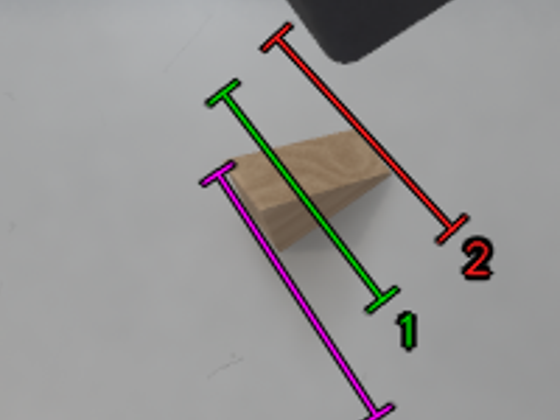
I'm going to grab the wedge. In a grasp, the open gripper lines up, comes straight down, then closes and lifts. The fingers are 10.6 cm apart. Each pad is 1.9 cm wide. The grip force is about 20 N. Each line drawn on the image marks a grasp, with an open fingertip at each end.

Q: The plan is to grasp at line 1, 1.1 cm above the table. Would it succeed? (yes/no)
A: yes
